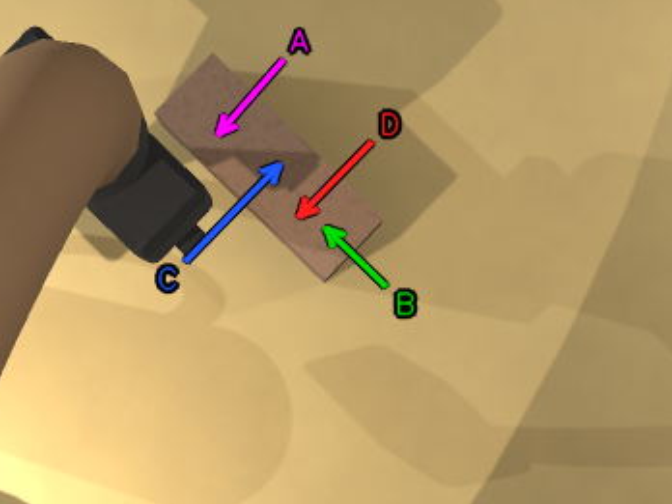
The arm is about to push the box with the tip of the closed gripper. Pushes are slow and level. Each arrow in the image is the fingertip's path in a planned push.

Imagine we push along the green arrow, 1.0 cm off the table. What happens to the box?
It slides along with almost no turn.
